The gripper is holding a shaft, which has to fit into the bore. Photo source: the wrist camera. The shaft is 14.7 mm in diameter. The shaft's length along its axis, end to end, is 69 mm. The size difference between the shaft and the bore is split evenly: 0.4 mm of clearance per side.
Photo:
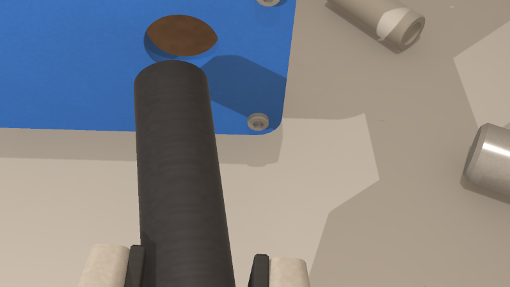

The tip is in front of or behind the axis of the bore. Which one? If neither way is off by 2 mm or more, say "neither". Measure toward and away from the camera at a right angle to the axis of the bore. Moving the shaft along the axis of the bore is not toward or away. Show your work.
Tip at [170, 79], bore at [181, 44]
Gap along the axis ≈ 7.7 mm
Pushed straight in, it lands at [173, 53]
Its miss has a component of 10.0 px away from the viewer
Scale that way ≈ 3.61 px/mm
Offset = 10.0 / 3.61 = 2.8 mm
Final answer: behind
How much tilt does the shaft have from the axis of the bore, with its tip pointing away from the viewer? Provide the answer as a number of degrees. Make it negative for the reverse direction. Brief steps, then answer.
If it were straight, the shaft would be seen about 45° from end-on
It's seen about 48° from end-on
Its back end leans 48 - 45 = 3° away from the viewer, so its tip points toward the viewer
Final answer: -3
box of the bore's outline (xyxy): [143, 14, 218, 71]
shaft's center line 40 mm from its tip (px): [186, 261]
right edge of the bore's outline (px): [218, 48]
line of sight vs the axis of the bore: 42°
